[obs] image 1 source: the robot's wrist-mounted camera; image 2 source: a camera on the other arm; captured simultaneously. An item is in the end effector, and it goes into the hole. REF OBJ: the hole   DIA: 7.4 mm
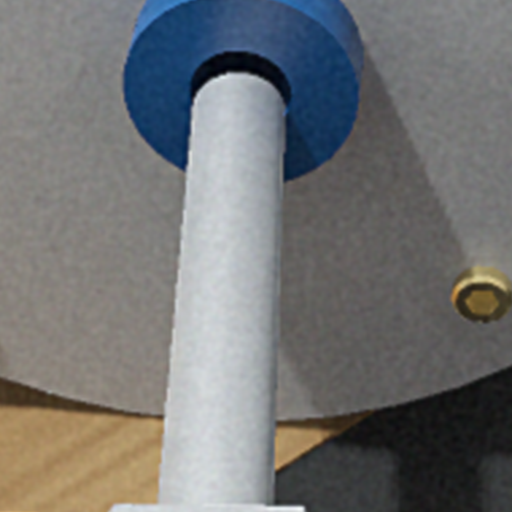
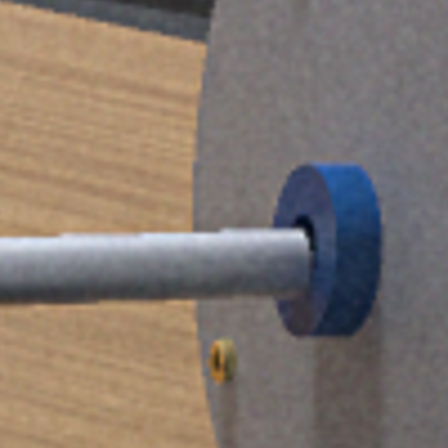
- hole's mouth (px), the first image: (240, 92)
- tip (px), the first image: (238, 110)
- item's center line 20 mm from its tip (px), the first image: (227, 302)
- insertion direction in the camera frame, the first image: [0.06, -0.48, 0.87]
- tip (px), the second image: (296, 263)
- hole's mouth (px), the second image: (302, 251)
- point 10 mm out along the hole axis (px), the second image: (206, 250)
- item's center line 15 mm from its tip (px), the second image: (157, 267)
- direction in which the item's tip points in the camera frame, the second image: [0.96, -0.07, 0.27]
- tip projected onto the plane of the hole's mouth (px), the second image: (300, 263)
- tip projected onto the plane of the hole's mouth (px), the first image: (239, 107)
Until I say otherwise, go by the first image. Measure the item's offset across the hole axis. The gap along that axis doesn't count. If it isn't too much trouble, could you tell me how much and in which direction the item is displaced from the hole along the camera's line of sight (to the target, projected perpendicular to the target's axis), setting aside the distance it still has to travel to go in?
1 mm away from the camera
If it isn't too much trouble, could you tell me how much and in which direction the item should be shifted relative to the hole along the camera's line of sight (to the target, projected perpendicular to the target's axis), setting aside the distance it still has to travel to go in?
1 mm toward the camera
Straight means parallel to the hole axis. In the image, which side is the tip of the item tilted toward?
Left
